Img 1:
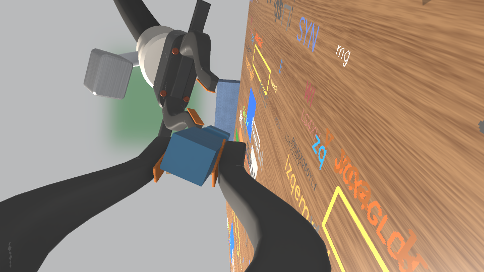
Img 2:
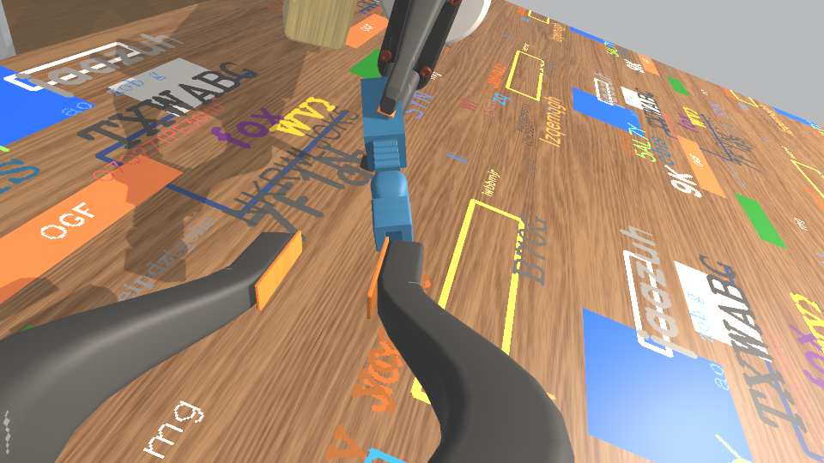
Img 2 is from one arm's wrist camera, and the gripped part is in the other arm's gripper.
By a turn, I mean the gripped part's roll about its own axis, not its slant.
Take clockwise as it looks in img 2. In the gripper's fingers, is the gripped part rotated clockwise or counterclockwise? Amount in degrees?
Counterclockwise, 19°

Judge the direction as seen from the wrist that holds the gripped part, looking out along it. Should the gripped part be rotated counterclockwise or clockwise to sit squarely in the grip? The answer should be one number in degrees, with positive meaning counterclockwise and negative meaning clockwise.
19
